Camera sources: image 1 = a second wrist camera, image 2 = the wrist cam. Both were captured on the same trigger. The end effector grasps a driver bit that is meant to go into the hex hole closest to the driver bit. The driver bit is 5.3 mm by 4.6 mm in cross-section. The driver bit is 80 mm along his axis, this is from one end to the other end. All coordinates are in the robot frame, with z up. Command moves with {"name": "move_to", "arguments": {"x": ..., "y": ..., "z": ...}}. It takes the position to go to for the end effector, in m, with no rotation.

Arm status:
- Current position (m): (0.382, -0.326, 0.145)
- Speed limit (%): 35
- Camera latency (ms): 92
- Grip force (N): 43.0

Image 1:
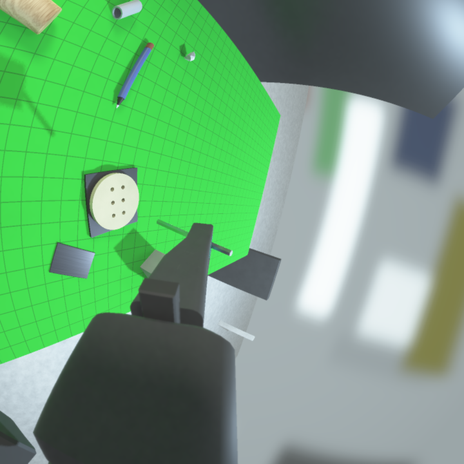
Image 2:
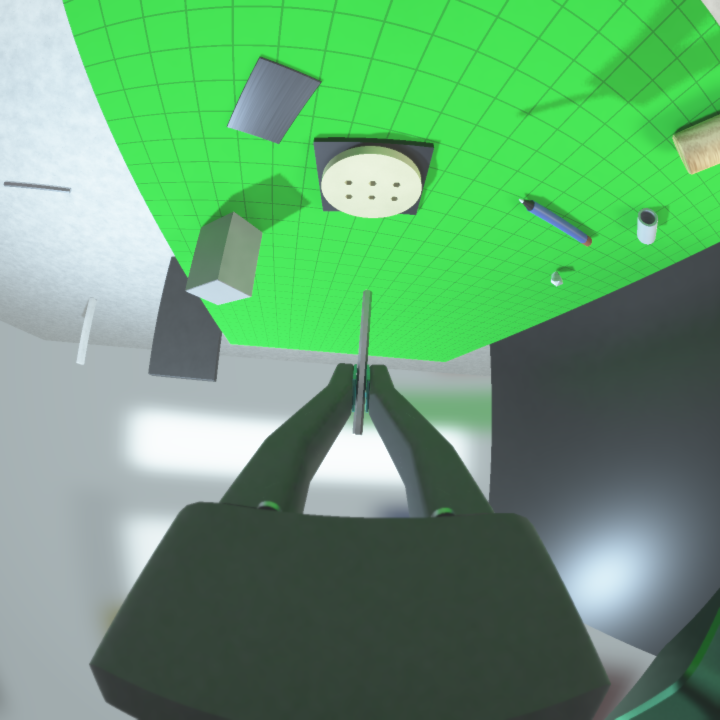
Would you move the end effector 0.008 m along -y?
{"name": "move_to", "arguments": {"x": 0.382, "y": -0.334, "z": 0.145}}
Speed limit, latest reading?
35%
